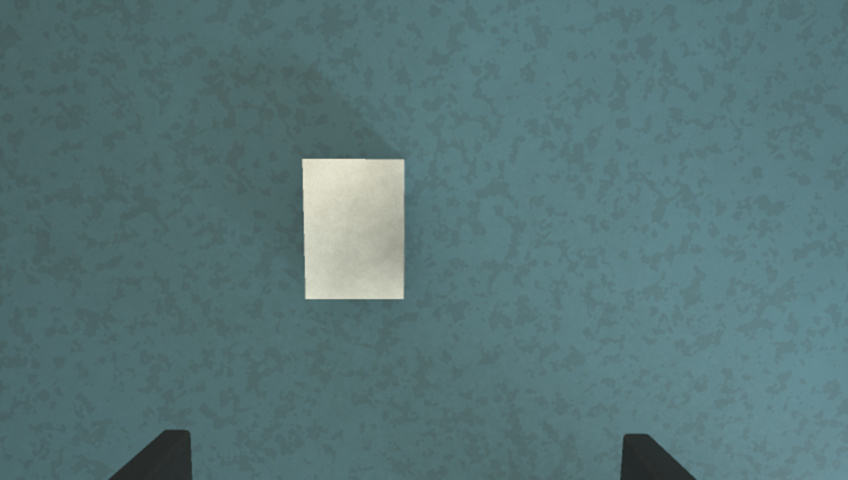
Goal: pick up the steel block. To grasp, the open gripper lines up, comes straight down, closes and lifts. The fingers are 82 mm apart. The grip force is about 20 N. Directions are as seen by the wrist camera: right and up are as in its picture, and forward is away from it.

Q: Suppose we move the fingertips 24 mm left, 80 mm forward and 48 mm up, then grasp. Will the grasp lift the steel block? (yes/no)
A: yes

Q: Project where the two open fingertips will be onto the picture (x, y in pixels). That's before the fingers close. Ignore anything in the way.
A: (220, 221) and (464, 225)

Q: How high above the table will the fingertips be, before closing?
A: 8 mm

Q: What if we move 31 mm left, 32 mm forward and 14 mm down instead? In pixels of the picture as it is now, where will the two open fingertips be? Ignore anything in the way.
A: (120, 465) and (451, 467)

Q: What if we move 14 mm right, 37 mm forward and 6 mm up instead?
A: (306, 379) and (623, 383)

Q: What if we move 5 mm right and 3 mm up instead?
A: (218, 446) and (646, 449)
